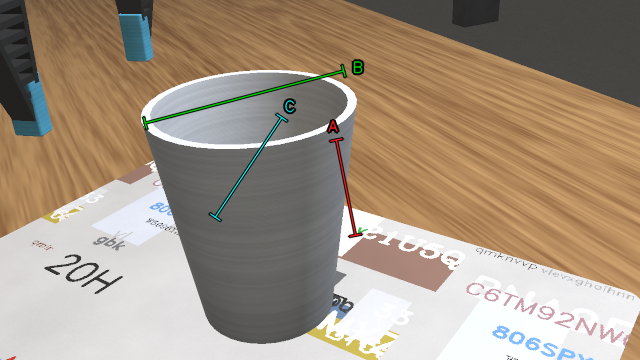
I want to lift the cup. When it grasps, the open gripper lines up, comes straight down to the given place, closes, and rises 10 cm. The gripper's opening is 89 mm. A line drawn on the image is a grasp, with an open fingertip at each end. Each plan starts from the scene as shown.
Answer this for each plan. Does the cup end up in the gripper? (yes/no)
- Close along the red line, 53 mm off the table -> no
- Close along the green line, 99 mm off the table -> no
